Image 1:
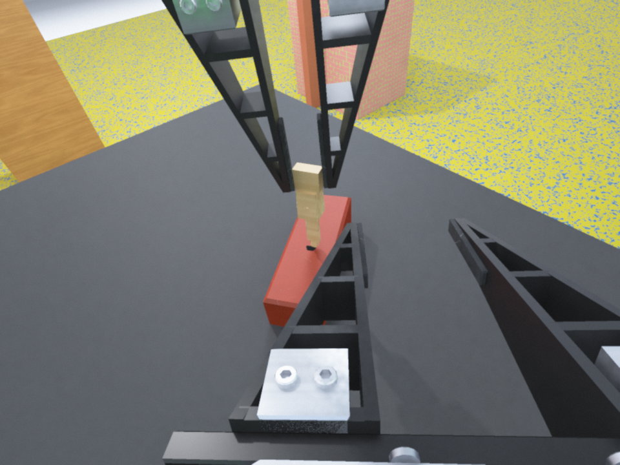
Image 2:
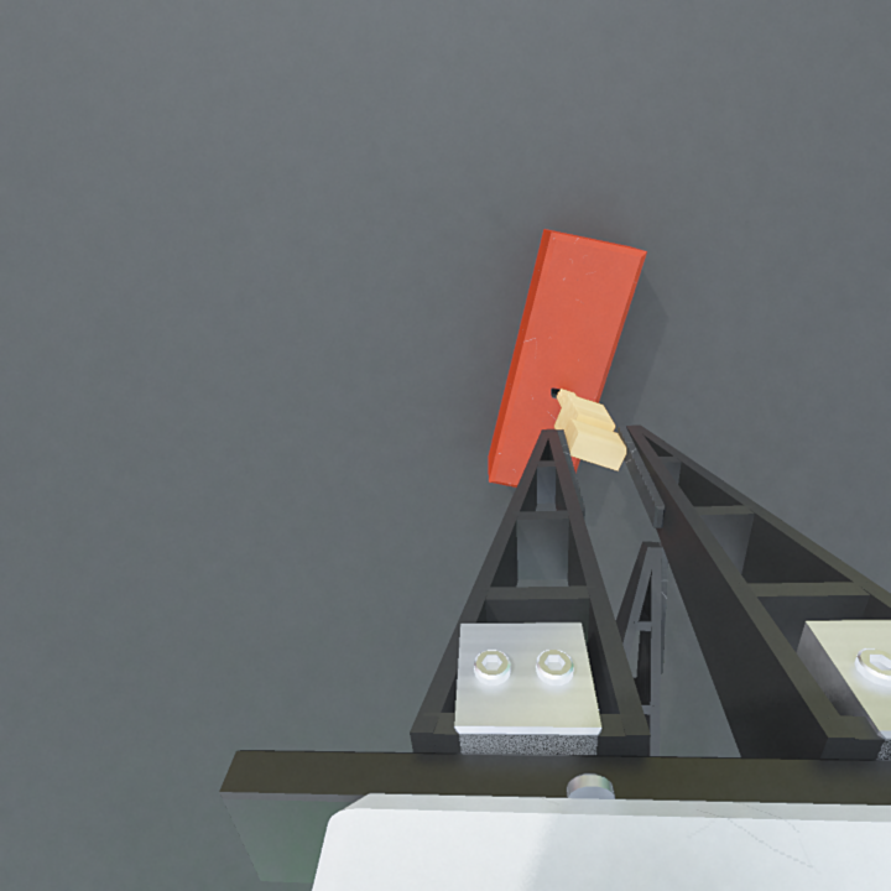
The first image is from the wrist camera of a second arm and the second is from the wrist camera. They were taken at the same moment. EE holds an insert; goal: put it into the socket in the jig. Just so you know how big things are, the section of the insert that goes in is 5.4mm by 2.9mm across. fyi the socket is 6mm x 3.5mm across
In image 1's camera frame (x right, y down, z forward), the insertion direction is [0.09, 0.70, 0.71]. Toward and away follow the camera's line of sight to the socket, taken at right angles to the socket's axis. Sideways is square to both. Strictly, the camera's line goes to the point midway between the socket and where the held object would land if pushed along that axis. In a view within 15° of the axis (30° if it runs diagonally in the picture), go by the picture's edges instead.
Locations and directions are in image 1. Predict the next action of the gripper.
Tilt the insert's back end 2° to the near side, pivoting on its tip. Twist it 7° counterclockwise, as seen from its back end. Move the insert 2.4 mm left. Then push it straight in.

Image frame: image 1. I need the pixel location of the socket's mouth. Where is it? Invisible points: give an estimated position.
(310, 248)

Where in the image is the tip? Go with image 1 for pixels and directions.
(314, 245)

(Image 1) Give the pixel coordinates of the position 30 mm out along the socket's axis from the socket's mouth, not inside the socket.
(306, 210)

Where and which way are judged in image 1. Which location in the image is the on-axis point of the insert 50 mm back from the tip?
(308, 175)

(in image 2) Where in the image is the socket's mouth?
(558, 394)

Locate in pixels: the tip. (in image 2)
(565, 394)

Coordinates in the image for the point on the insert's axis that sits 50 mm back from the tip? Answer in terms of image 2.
(595, 446)

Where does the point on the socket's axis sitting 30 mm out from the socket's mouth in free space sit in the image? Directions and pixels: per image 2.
(571, 425)

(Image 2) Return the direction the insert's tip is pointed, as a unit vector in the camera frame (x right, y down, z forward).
[0.05, -0.37, 0.93]

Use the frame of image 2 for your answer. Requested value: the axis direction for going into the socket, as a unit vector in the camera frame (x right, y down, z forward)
[0.05, -0.40, 0.91]

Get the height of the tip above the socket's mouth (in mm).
1.6 mm

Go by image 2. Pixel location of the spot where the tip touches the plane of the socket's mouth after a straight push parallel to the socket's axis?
(565, 392)

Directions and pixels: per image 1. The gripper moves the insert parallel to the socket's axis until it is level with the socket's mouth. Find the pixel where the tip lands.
(314, 247)
